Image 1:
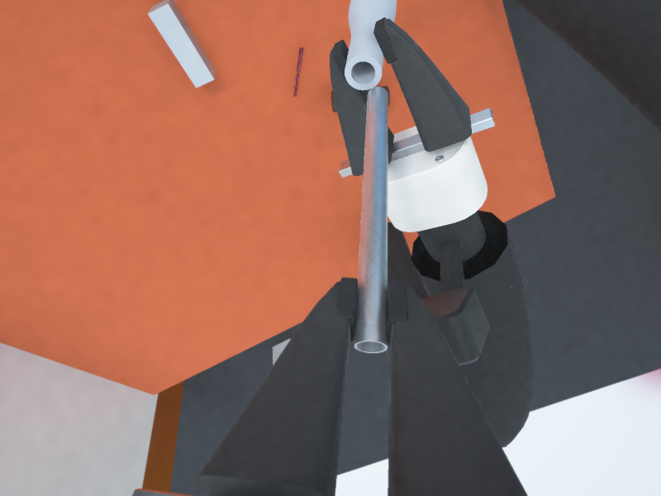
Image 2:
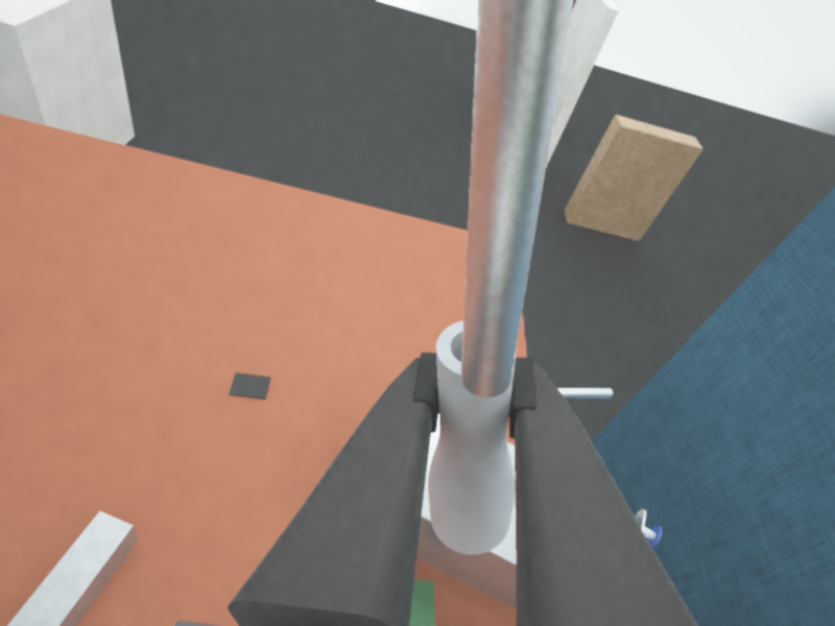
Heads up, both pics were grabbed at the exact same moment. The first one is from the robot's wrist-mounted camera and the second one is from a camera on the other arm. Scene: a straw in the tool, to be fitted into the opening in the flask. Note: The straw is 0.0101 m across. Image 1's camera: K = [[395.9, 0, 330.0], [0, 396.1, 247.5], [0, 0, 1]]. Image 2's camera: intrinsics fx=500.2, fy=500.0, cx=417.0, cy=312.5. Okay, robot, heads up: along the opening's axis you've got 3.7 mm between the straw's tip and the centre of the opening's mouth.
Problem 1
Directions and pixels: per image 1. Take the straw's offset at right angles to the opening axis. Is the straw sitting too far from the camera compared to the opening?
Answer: Yes
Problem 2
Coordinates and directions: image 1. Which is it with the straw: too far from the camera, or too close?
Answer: Too far from the camera, 8.8 mm.
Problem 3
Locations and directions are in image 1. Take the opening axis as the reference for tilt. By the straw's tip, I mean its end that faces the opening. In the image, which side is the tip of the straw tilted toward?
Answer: Left
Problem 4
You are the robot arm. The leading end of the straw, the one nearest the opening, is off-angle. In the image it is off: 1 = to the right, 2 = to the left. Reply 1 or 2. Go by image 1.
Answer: 2
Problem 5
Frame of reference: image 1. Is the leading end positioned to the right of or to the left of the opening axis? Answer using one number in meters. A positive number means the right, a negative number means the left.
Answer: 0.0083
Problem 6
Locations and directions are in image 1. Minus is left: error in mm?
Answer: 8.3 mm
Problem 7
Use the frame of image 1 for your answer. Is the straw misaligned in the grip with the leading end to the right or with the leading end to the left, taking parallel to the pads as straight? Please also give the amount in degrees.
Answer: 1 deg left
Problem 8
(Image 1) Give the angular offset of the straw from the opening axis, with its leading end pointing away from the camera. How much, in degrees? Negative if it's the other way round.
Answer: -1
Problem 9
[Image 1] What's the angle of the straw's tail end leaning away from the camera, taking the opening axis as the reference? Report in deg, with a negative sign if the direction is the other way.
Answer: 1
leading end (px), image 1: (377, 95)
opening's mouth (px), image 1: (363, 73)
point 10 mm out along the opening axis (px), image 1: (361, 84)
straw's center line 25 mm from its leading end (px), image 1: (376, 128)
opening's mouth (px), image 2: (476, 346)
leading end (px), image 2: (485, 377)
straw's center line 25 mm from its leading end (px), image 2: (495, 285)
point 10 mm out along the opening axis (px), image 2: (477, 314)
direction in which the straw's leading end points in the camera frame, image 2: [0.03, 0.70, 0.71]
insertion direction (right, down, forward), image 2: [0.05, 0.73, 0.68]
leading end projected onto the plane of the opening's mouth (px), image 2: (485, 388)
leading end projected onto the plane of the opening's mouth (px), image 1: (378, 91)
